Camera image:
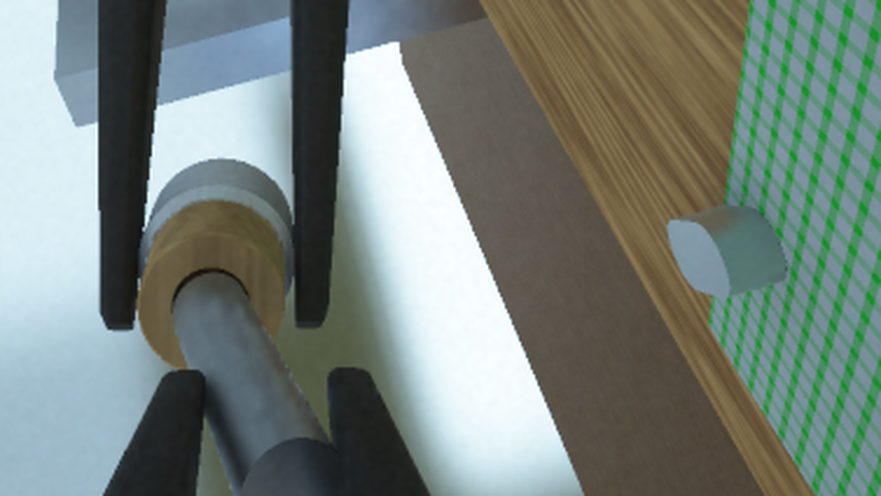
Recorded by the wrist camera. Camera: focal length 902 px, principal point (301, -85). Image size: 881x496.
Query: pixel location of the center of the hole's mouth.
(210, 306)
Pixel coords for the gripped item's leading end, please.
(210, 311)
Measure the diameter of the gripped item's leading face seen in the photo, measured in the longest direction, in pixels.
80 px
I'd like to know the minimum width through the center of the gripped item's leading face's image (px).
70 px
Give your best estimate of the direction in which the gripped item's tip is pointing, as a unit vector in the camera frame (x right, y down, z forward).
[-0.29, 0.00, 0.96]
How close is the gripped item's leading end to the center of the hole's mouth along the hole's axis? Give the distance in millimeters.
1.3 mm
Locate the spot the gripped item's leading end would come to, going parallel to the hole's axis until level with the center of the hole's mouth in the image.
(210, 305)
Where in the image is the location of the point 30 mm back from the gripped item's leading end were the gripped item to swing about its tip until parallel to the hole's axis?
(186, 489)
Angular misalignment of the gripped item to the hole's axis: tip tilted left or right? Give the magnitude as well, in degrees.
Left, 14°
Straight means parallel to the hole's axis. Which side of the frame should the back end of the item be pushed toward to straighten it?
Left
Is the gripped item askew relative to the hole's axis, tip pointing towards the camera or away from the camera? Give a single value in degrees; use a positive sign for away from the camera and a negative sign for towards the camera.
5
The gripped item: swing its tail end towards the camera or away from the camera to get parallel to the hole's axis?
Away
